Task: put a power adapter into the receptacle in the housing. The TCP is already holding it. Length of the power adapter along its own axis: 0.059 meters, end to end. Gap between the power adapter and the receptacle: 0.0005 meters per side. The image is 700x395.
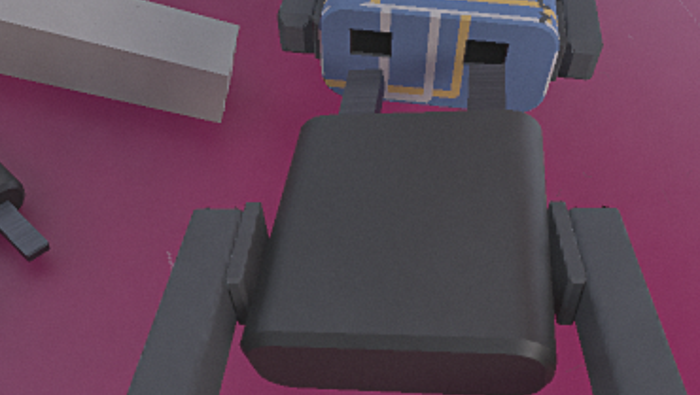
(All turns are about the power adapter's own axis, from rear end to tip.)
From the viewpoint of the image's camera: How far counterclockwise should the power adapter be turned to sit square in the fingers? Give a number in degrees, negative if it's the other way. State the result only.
-7
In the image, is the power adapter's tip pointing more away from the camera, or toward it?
Away
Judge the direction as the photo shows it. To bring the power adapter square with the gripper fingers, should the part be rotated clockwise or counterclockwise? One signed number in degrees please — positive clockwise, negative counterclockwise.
7
